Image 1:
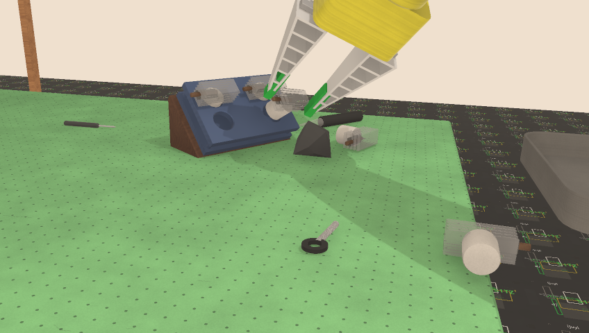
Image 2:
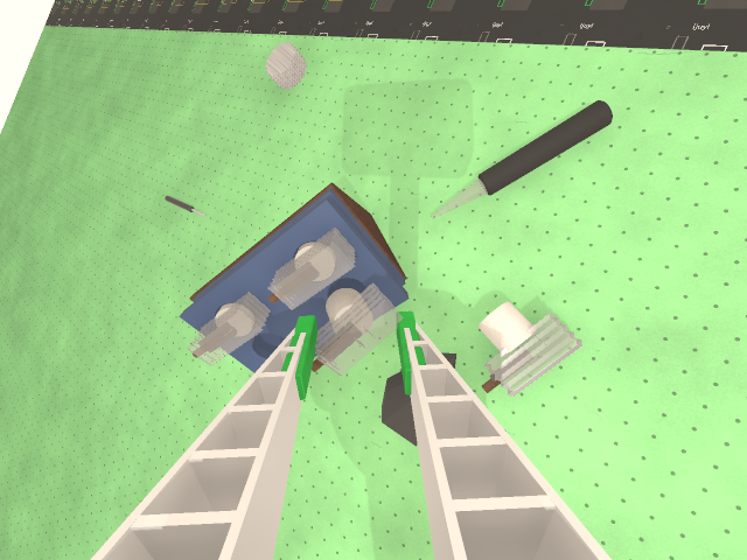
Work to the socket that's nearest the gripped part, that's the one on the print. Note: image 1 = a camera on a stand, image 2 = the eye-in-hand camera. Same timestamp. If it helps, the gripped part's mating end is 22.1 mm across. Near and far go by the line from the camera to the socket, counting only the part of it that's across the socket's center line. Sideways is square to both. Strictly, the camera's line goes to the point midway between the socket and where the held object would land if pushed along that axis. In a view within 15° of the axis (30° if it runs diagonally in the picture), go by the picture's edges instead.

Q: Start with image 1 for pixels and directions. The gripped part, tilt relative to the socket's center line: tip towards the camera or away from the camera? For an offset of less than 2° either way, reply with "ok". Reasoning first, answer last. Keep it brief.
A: Tip at [272, 111]
30 mm back along its center line: [291, 99]
If it were straight, that would be at [285, 96]
The difference has a component of 3.2 px away from the camera
At about 0.61 px/mm, that's 3.2 / 0.61 = 5.2 mm
Its tail end leans asin(5.2 / 30) = 10° that way, so its tip points towards the camera
=> Towards
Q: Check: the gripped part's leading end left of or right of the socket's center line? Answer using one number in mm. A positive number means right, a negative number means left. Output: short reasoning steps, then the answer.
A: Tip at [272, 111], socket at [272, 112]
Gap along the axis ≈ 4.6 mm
Pushed straight in, it lands at [270, 113]
Its miss has a component of 0.9 px left
Scale that way ≈ 0.89 px/mm
Offset = 0.9 / 0.89 = 1.0 mm
=> -1.0
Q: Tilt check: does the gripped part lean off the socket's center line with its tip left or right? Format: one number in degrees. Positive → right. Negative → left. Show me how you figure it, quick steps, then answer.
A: Tip at [272, 111]
30 mm back along its center line: [291, 99]
If it were straight, that would be at [285, 96]
The difference has a component of 6.9 px right
At about 0.92 px/mm, that's 6.9 / 0.92 = 7.5 mm
Its tail end leans asin(7.5 / 30) = 14° that way, so its tip points left
=> -14
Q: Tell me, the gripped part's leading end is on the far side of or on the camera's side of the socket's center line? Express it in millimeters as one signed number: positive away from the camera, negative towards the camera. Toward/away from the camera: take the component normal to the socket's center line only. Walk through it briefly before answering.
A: Image 1: tip at [272, 111], socket at [272, 112]
Image 2: tip at [343, 303], socket at [347, 295]
Let g be the gap along the axis, d the offset away from image 1's camera, and s the offset to the right in image 1
s ≈ -1.0 mm
In image 1 it looks 1.0 mm out along the axis: 0.72 g + 0.69 d = 1.0
In image 2 it looks 5.0 mm out along the axis: 0.54 g - 0.8 d + 0.24 s = 5.0
Solving: g = 4.7 mm, d = -3.4 mm
=> -3.4
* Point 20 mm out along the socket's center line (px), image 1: [280, 102]
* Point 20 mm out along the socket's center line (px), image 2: [346, 315]
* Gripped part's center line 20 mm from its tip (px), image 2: [353, 321]
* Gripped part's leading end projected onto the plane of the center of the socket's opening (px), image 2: [344, 299]
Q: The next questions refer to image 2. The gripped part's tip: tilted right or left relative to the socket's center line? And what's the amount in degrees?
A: 17° left
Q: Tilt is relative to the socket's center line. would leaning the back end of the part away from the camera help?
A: yes
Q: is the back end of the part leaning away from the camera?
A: no
